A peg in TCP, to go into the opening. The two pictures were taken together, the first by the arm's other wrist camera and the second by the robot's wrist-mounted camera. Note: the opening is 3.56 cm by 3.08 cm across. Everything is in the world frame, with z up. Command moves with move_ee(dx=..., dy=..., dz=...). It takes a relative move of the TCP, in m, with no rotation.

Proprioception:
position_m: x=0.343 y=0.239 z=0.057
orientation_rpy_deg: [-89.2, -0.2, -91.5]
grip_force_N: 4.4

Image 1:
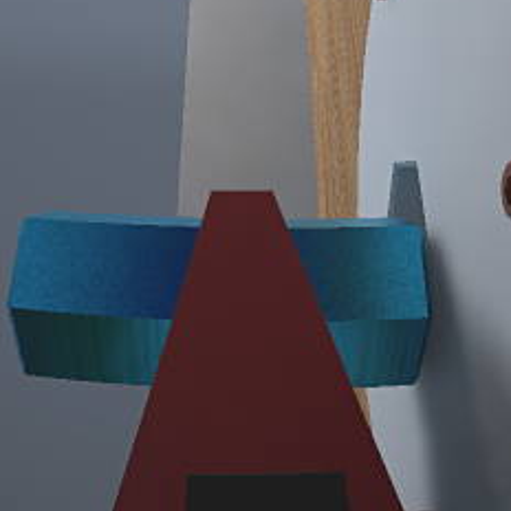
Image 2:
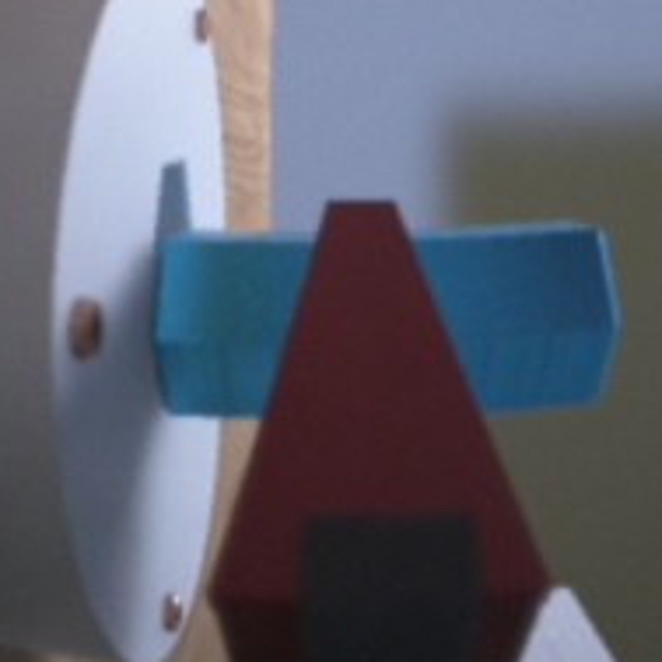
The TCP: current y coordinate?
0.239

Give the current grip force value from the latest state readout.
4.4 N
